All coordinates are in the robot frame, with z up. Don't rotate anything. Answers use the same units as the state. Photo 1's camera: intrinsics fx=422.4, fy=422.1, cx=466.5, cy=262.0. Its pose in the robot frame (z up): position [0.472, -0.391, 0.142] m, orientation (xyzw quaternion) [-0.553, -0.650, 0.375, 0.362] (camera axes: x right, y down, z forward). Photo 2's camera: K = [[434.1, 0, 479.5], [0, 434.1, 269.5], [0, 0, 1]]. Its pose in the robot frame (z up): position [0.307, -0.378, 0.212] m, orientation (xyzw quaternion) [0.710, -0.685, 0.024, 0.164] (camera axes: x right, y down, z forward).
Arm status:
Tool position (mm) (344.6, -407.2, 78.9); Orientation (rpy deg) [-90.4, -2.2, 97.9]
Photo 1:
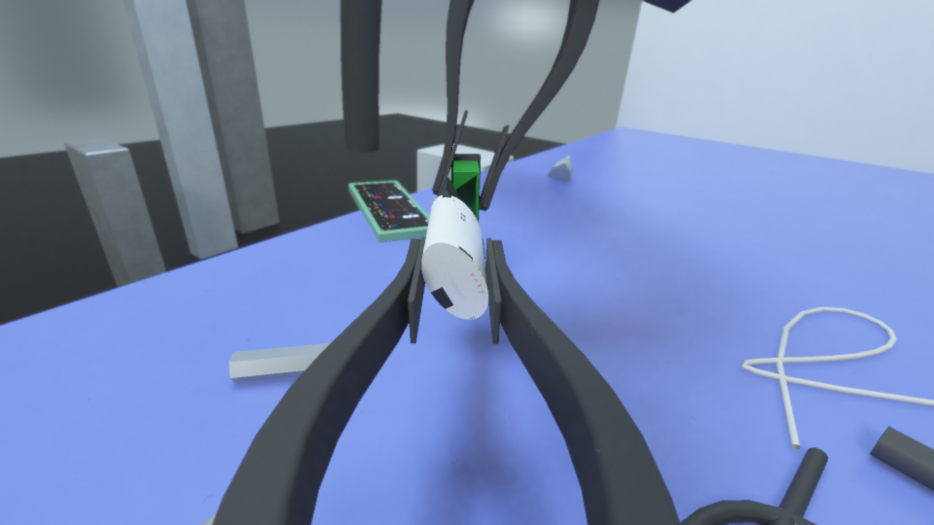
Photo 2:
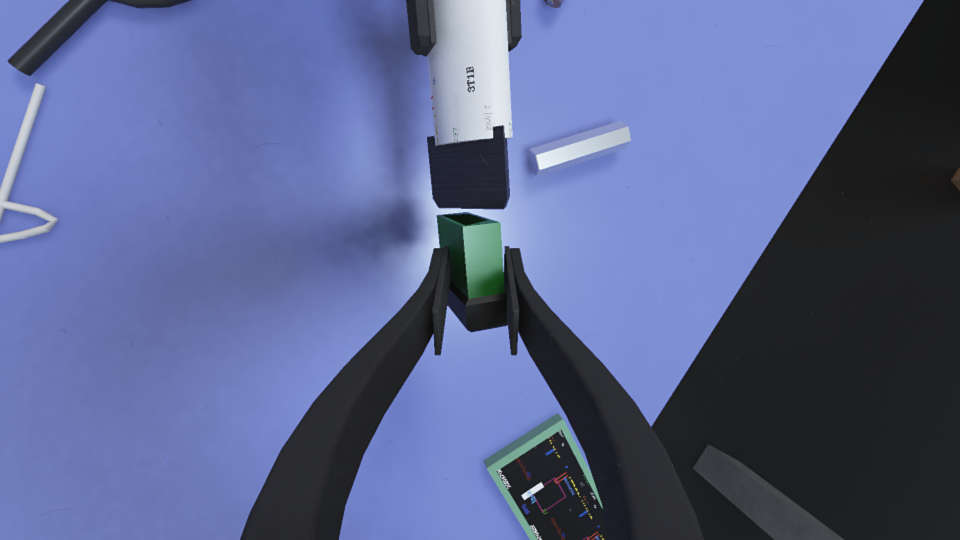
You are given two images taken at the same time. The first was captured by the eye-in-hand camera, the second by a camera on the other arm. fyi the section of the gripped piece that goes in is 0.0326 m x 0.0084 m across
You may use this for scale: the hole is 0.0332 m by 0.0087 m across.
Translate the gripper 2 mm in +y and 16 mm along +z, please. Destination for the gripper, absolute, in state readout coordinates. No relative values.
(344.6, -405.2, 94.9)
